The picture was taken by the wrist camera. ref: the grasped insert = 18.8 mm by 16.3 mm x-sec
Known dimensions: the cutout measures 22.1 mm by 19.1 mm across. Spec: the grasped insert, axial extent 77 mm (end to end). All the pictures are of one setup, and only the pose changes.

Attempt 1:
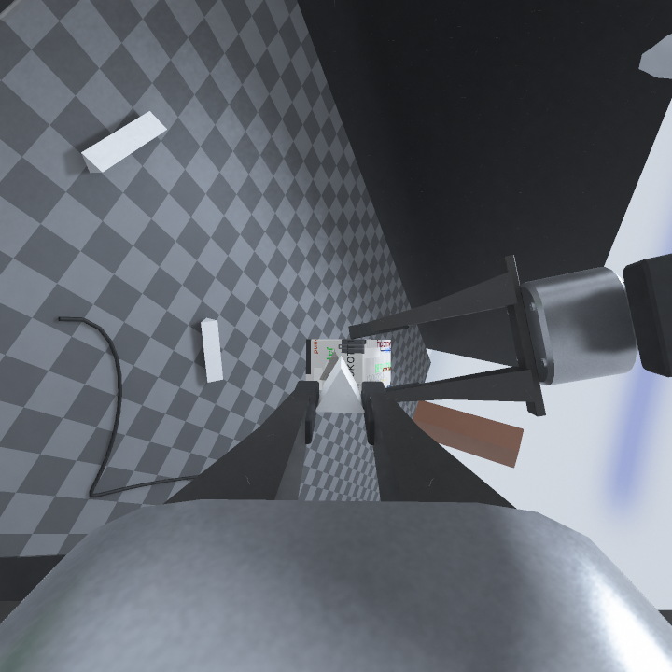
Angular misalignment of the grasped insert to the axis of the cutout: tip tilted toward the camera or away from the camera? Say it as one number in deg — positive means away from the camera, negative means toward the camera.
28
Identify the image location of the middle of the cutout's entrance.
(333, 370)
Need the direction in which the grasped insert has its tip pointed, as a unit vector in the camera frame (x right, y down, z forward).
[0.01, -0.03, 1.00]

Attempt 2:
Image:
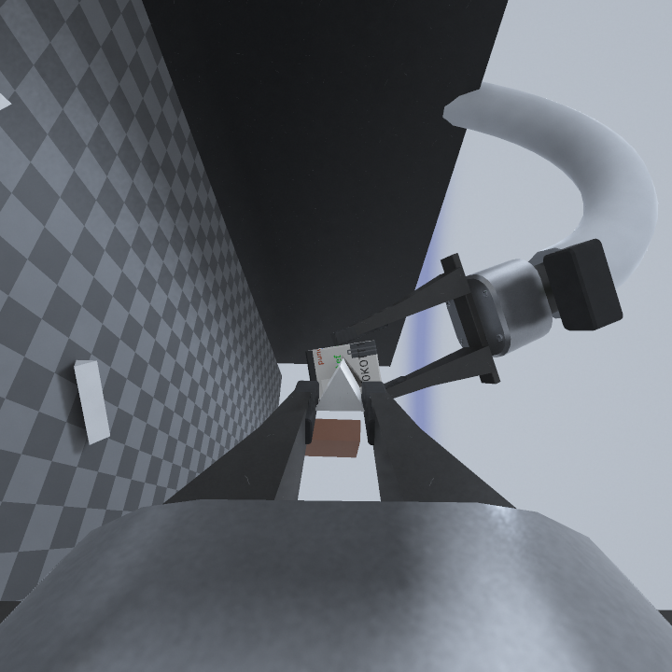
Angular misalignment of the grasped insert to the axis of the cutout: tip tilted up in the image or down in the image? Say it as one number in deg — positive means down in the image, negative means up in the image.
0
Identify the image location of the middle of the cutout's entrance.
(345, 378)
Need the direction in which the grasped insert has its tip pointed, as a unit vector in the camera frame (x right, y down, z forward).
[0.02, 0.00, 1.00]

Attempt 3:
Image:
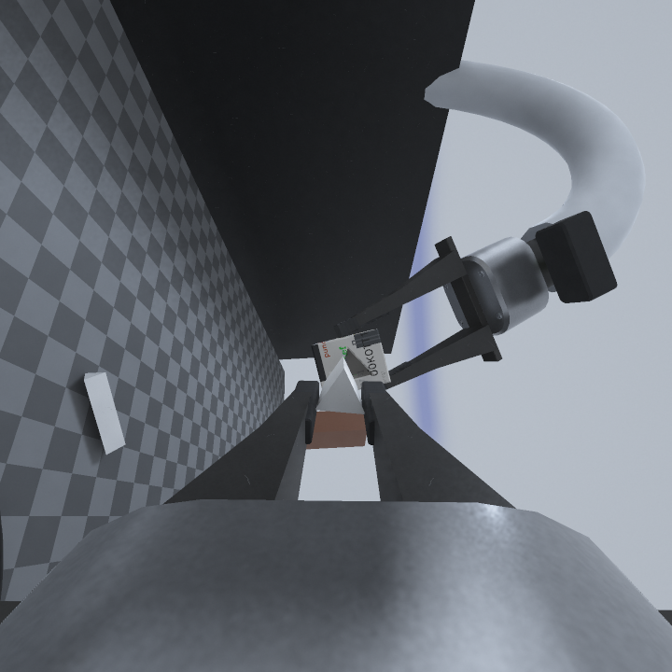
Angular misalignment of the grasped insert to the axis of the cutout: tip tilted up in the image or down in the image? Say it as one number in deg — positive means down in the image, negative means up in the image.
0
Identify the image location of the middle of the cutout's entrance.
(352, 368)
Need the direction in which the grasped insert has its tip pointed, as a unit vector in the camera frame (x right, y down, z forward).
[0.01, -0.02, 1.00]

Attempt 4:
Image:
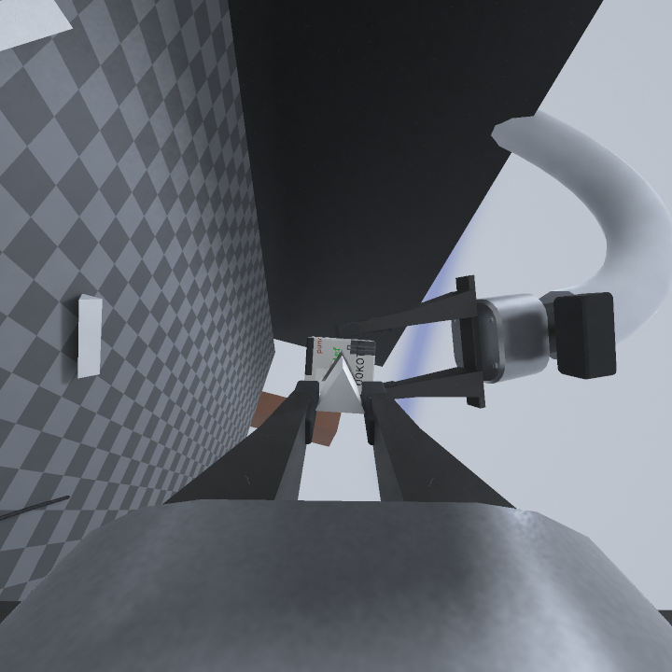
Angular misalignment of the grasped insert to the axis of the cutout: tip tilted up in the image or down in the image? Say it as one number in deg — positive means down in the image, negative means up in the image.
0
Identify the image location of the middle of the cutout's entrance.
(339, 372)
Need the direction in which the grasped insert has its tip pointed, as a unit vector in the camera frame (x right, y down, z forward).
[0.00, -0.03, 1.00]
